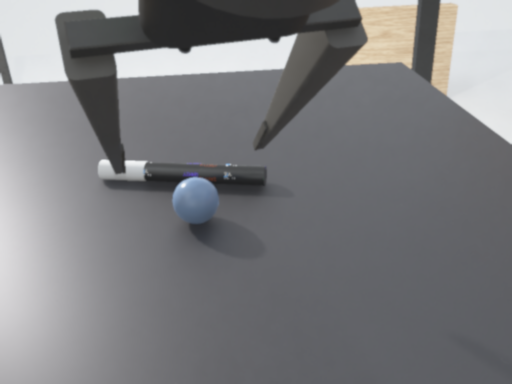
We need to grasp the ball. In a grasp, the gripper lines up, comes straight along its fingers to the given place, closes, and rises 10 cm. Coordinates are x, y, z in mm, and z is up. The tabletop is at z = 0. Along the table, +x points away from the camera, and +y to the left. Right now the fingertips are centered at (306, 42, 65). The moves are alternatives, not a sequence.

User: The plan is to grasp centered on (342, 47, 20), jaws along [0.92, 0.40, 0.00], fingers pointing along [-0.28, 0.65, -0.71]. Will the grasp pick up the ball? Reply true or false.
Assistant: true

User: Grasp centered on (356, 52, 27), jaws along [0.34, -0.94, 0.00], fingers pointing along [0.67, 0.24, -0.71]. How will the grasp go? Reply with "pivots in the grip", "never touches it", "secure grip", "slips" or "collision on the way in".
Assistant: slips

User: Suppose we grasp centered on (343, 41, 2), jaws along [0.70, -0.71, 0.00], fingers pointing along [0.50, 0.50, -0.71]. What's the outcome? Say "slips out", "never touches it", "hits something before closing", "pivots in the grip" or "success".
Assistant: hits something before closing
